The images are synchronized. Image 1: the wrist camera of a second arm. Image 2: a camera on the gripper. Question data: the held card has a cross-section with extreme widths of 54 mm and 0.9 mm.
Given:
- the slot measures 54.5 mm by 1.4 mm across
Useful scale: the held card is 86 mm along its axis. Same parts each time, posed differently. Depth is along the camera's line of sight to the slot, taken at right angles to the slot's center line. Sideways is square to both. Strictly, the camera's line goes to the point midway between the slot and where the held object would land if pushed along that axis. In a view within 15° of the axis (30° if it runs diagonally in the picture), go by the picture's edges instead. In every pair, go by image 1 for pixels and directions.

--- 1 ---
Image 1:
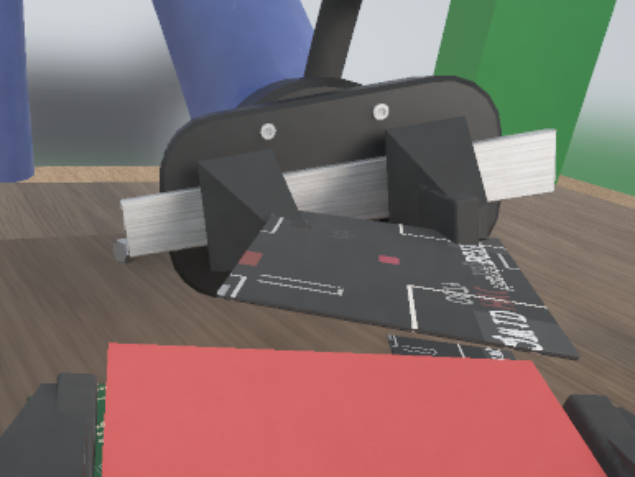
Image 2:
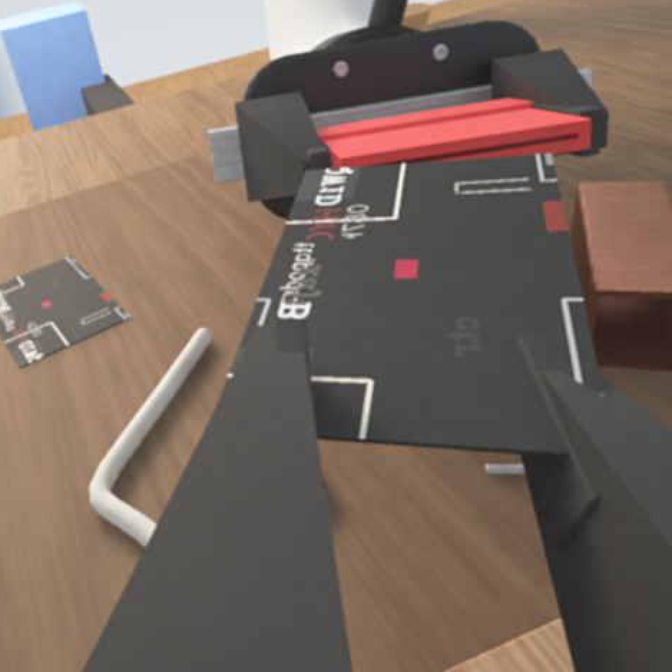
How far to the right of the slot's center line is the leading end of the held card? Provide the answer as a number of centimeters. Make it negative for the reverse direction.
+1.20
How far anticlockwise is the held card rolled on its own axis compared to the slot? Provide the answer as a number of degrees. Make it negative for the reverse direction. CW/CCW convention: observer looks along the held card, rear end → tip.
0
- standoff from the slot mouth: 1.09 cm

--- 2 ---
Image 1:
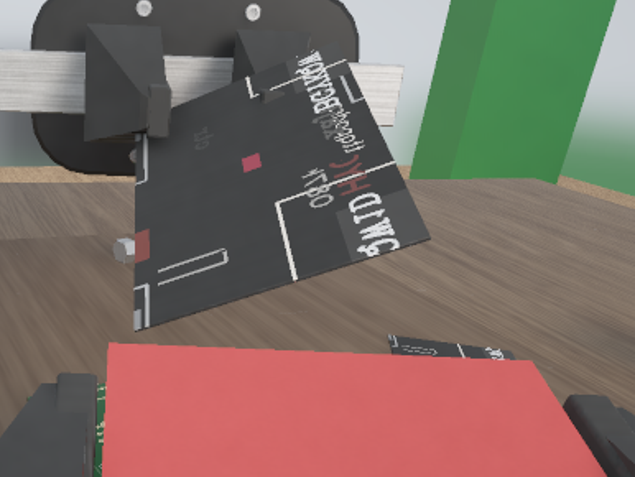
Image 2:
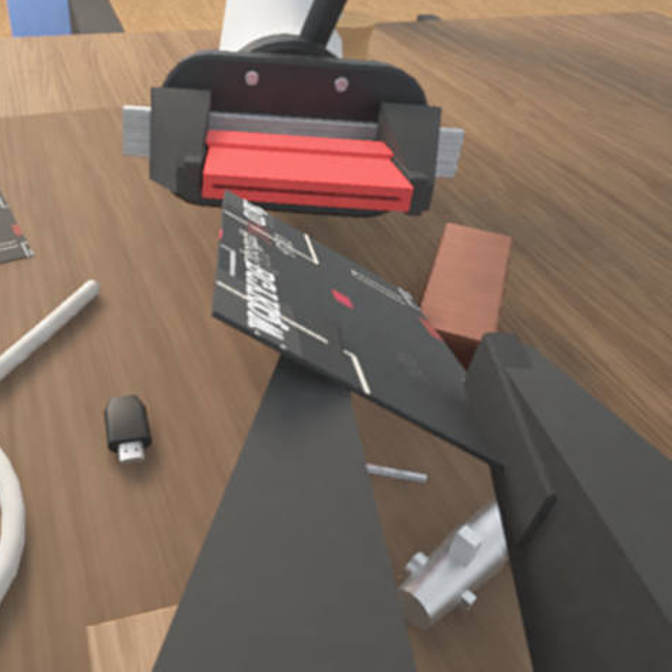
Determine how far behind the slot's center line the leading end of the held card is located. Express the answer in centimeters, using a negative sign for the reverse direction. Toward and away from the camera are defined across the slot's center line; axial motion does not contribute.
+0.40
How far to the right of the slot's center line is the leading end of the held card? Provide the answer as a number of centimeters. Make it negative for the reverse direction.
-0.28
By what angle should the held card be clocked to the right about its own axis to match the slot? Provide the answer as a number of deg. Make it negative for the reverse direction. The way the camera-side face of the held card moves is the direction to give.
+26
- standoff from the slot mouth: 2.99 cm

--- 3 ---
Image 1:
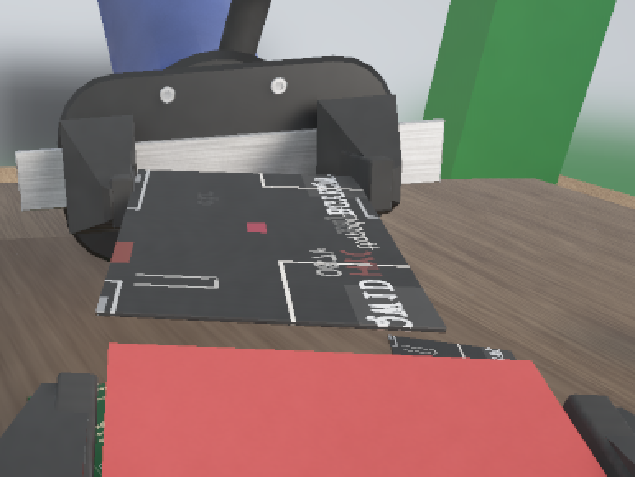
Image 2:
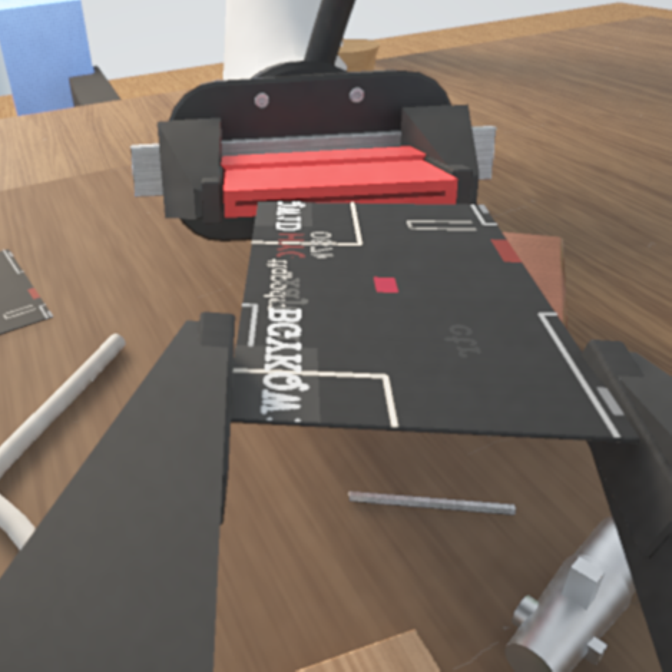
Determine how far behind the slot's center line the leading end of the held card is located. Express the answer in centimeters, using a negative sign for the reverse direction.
-0.24
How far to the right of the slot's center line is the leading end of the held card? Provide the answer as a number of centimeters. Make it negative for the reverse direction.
-0.50
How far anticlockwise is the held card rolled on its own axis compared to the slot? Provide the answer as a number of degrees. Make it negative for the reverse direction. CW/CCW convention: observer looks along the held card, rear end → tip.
-2
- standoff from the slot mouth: 1.14 cm

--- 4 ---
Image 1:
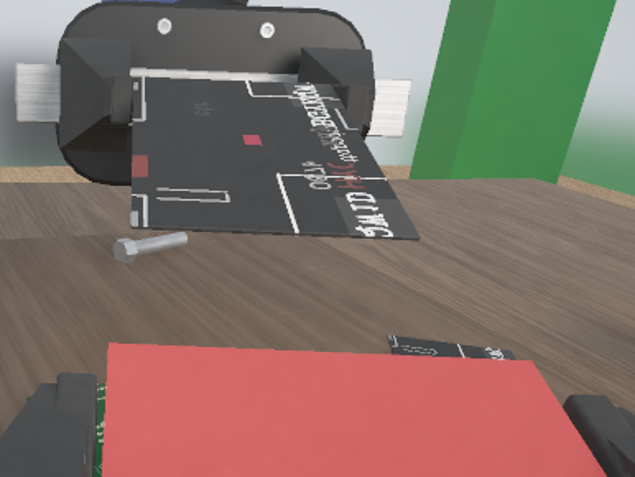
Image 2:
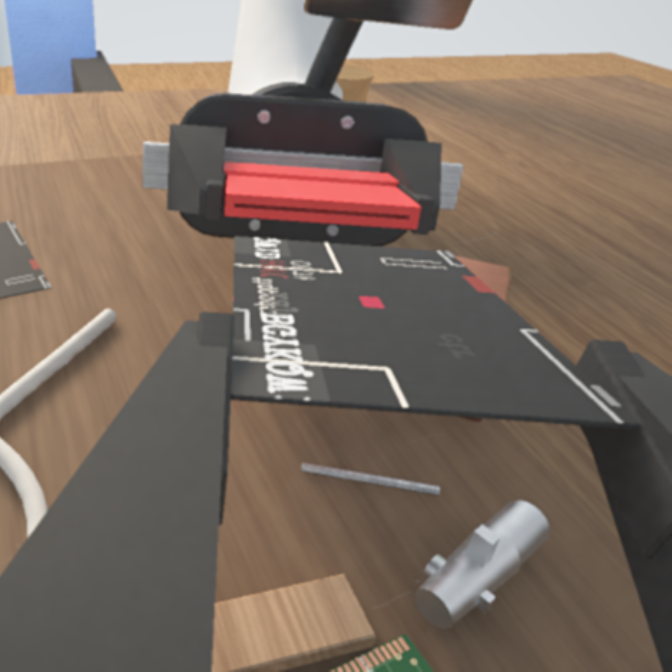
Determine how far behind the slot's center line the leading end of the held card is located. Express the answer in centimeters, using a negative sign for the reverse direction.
0.00
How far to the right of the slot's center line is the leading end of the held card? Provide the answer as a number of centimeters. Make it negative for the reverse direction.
0.00
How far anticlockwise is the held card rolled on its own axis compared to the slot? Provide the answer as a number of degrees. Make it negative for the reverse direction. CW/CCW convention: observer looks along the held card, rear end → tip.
0
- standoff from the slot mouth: 4.13 cm

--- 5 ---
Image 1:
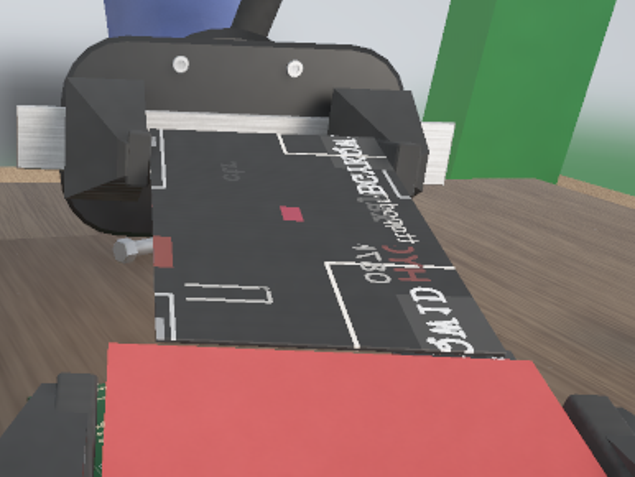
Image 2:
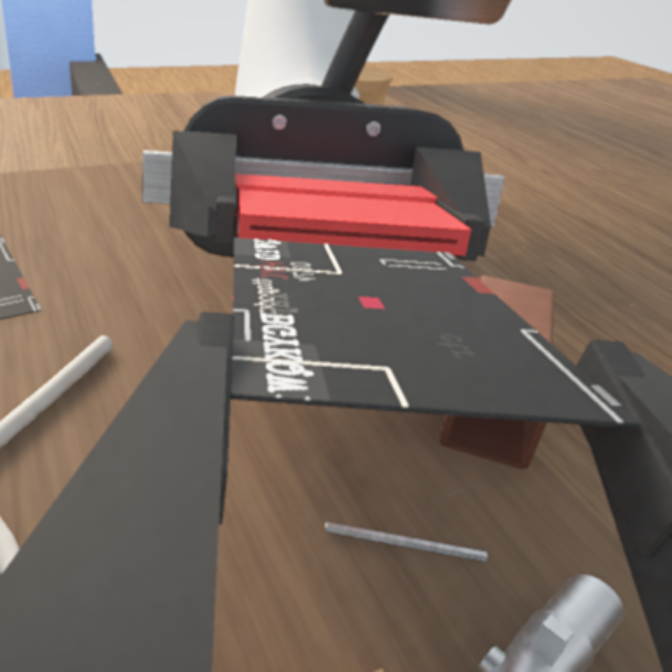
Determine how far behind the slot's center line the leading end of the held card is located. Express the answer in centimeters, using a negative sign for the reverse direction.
+0.31
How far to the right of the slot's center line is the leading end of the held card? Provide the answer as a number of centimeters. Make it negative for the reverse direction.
+0.32
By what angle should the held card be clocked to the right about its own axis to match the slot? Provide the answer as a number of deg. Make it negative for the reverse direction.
0
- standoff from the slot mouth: 0.79 cm

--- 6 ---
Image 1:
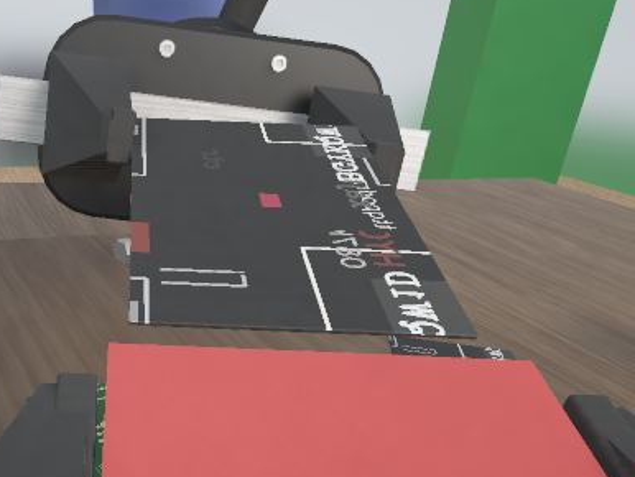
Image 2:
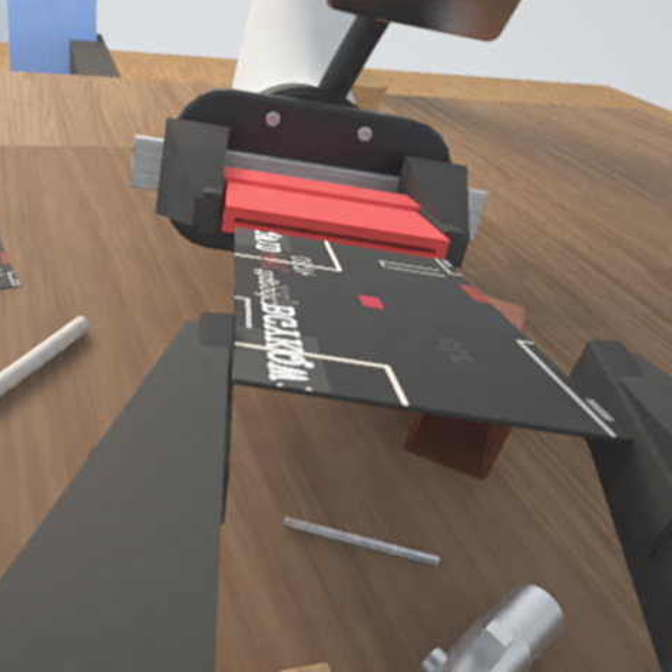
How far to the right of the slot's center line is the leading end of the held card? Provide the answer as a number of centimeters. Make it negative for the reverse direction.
0.00
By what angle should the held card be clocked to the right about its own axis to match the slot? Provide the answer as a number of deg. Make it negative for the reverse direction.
0
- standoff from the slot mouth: 1.00 cm
